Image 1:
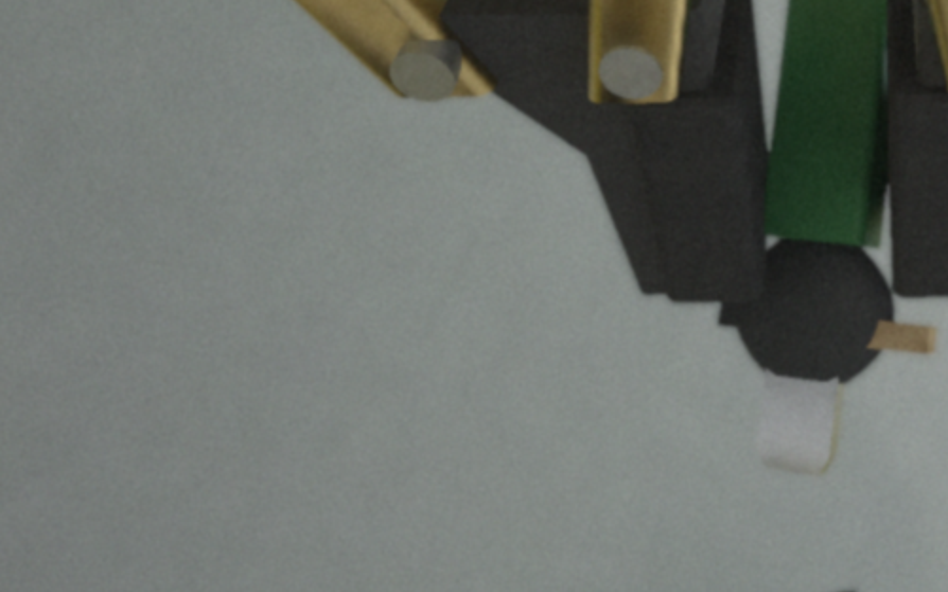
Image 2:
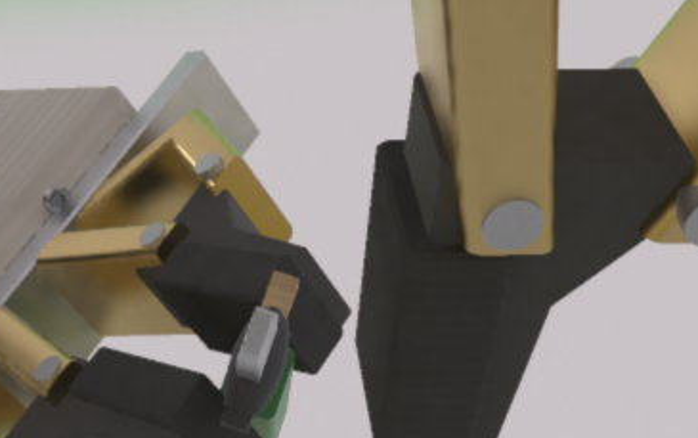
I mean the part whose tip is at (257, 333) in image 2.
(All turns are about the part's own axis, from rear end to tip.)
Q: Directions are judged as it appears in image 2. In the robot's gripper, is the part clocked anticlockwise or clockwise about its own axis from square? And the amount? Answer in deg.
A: anticlockwise, 14°

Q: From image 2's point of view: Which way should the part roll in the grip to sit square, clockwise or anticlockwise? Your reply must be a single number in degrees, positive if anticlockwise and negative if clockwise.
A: -14

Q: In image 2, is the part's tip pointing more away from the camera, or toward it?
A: toward

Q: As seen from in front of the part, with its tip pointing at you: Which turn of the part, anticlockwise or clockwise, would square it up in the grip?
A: clockwise

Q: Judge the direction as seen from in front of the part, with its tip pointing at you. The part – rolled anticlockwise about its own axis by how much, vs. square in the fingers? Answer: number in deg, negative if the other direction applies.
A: 14
